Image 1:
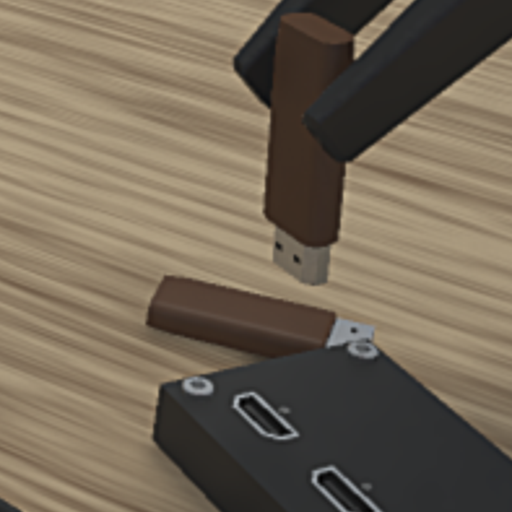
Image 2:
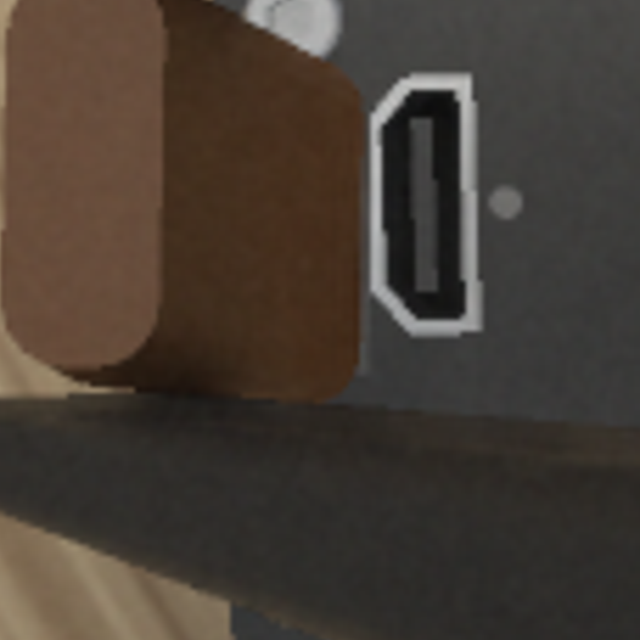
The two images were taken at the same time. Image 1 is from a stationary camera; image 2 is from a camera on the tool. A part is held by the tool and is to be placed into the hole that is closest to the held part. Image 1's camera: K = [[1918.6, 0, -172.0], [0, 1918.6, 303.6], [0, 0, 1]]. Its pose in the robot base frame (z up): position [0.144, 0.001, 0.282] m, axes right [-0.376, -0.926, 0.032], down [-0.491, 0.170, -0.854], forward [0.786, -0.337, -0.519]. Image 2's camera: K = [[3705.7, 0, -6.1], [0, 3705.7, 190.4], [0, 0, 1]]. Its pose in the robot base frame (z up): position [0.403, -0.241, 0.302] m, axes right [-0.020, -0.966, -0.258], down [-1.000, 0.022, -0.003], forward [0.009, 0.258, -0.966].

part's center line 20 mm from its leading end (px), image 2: [244, 217]
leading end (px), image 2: [330, 244]
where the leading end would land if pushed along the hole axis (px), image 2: [424, 238]
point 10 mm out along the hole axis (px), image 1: [269, 375]
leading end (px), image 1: [296, 270]
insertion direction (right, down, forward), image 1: [-0.03, 0.85, 0.52]
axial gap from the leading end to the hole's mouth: 35.3 mm
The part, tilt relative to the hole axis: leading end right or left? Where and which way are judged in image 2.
right
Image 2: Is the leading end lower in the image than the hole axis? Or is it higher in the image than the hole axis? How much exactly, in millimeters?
2.2 mm lower
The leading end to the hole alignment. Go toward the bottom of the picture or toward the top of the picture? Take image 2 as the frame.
up
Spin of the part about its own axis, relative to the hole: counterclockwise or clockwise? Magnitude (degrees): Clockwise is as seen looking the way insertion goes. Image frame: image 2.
2° clockwise
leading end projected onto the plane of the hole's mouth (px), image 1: [268, 422]
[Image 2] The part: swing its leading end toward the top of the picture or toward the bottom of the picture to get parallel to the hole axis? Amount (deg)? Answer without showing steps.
4° up
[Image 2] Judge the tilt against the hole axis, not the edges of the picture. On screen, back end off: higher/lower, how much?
Higher, 4°
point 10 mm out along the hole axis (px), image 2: [398, 205]
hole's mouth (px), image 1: [262, 416]
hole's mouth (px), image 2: [422, 205]
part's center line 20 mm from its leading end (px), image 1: [304, 175]
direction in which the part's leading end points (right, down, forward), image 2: [0.30, 0.08, 0.95]
